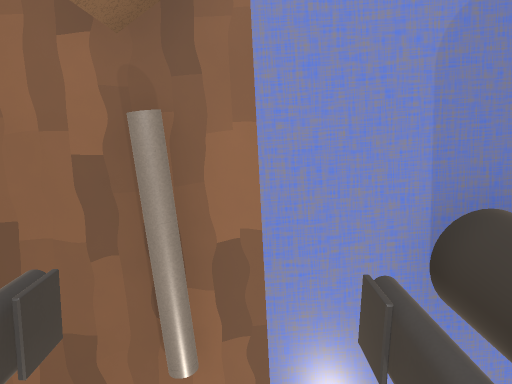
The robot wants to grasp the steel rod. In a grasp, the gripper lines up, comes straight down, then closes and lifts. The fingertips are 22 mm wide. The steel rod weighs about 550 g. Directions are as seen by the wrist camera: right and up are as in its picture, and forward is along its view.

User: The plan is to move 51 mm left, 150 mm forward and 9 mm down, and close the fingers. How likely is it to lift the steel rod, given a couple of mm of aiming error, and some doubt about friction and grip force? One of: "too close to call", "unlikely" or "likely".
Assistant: too close to call

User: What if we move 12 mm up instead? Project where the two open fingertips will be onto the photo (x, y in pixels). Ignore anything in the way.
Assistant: [61, 264] and [360, 269]

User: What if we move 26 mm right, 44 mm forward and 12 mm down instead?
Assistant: [178, 301] and [394, 305]

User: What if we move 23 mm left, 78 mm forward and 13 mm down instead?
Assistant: [92, 284] and [272, 287]
